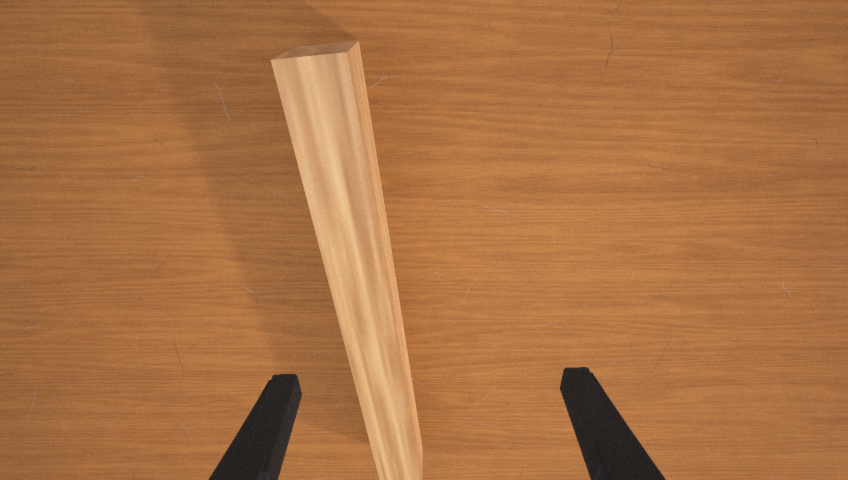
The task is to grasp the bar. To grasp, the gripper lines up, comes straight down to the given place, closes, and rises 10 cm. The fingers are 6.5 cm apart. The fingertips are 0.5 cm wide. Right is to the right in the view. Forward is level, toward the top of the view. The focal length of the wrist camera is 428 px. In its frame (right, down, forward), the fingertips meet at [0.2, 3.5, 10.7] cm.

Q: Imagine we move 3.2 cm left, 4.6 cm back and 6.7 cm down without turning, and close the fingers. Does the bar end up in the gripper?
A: Yes.

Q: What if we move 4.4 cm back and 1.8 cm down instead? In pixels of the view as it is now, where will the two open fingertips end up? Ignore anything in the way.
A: [332, 430] and [524, 426]

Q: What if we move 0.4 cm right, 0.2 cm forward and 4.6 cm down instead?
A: [342, 269] and [534, 264]

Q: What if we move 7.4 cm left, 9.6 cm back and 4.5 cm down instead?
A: [192, 448] and [334, 445]
